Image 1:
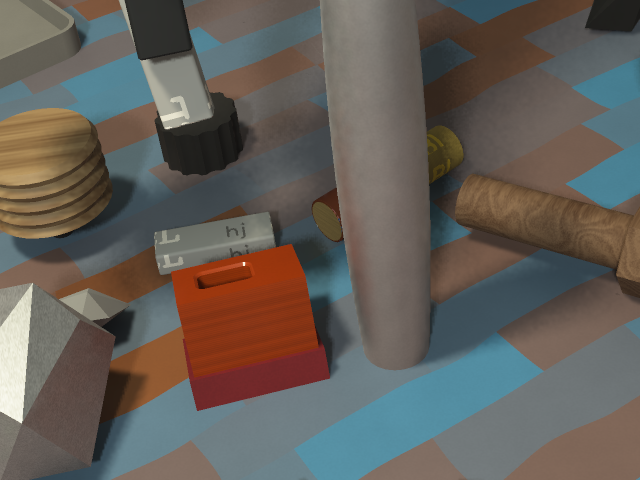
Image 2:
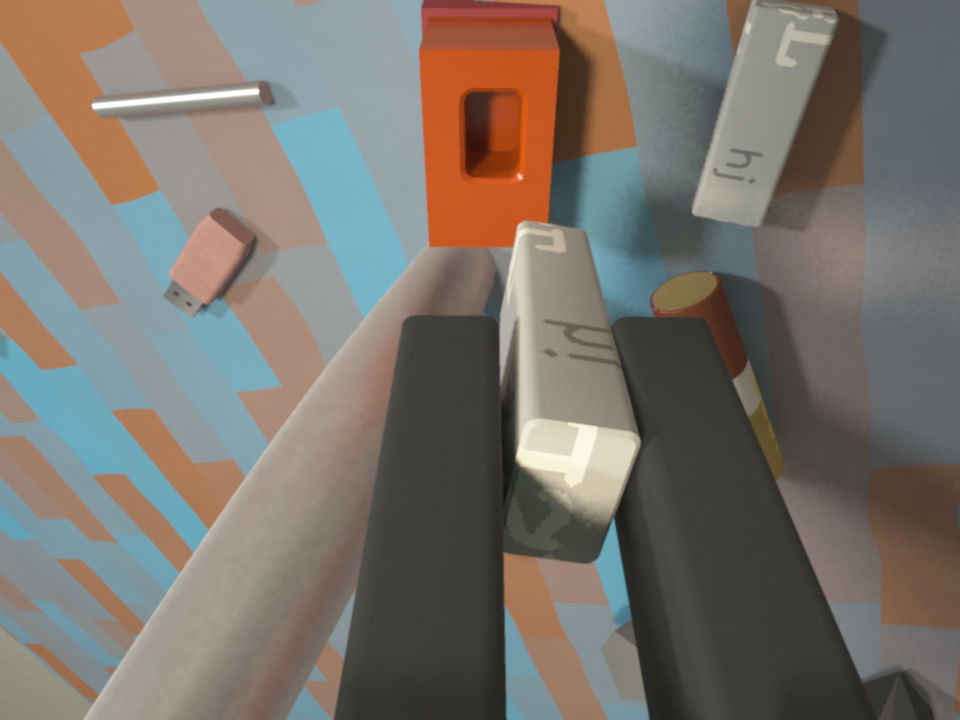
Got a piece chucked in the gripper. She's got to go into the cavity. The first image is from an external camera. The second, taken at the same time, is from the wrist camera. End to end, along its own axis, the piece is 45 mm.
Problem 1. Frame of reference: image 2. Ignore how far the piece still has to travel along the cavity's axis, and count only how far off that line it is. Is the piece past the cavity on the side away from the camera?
Yes
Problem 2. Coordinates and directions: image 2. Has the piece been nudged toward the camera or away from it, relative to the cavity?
Away from it
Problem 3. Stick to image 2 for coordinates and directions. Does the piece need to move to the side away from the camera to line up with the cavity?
No
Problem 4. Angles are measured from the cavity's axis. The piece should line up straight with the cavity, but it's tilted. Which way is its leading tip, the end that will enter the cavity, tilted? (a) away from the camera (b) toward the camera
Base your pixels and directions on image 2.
a
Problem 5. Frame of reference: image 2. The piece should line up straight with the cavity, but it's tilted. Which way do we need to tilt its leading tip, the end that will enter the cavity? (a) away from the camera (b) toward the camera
b
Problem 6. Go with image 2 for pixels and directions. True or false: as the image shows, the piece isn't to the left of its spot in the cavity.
True
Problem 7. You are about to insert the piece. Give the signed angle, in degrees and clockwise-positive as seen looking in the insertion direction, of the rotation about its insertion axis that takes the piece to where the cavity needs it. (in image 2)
-9°
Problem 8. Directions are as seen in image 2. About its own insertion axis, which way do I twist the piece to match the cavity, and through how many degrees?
Counterclockwise, through 9 degrees.
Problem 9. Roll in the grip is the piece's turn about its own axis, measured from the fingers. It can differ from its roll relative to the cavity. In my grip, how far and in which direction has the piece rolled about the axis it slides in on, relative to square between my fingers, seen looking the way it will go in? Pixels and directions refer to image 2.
9° clockwise
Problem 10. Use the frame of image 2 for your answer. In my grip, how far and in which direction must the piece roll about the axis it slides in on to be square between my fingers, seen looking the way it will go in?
9° counterclockwise
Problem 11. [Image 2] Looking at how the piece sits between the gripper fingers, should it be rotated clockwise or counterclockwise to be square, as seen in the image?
Counterclockwise
